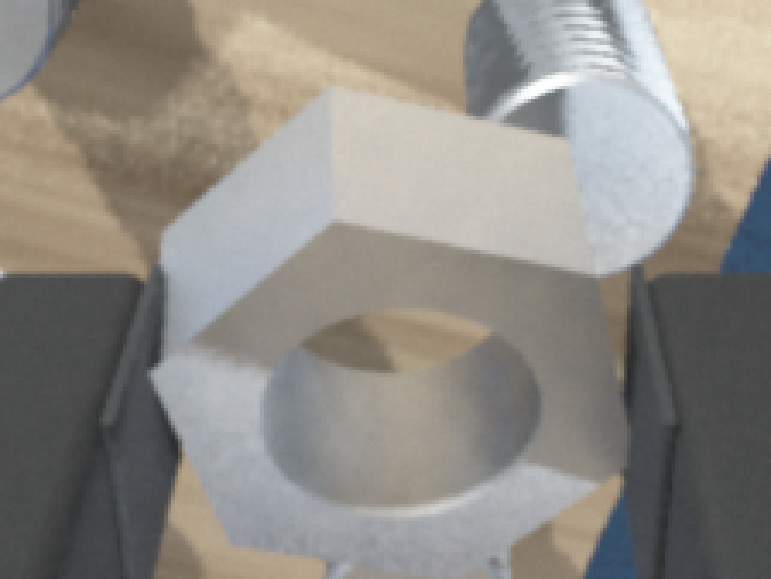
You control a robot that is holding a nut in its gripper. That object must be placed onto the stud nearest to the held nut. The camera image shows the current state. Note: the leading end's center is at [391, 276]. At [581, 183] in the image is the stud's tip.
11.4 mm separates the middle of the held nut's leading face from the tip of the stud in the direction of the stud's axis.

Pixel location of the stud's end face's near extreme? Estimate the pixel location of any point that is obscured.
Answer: [579, 82]

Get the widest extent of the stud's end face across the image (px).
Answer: 213

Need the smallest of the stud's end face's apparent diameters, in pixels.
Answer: 192

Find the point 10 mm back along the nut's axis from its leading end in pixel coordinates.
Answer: [397, 357]

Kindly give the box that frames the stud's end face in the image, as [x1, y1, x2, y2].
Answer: [476, 82, 687, 276]

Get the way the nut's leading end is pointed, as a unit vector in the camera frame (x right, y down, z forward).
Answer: [-0.06, -0.68, 0.73]

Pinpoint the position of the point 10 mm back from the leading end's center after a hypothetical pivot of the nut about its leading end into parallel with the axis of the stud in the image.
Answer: [388, 338]

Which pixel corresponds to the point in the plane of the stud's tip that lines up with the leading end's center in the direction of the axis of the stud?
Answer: [395, 214]

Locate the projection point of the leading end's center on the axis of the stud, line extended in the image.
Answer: [591, 243]

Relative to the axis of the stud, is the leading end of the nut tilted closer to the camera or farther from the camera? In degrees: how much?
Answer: 10° closer

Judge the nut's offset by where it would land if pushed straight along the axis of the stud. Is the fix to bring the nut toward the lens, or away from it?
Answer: Toward the lens, 1.9 mm.

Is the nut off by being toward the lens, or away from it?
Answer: Away from the lens, 1.9 mm.

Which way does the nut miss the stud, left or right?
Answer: left

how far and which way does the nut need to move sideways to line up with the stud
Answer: 16.1 mm right

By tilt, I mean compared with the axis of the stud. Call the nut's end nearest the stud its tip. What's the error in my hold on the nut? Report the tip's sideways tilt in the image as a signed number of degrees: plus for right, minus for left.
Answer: -3°

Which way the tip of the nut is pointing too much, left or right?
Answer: It points too much to the left.
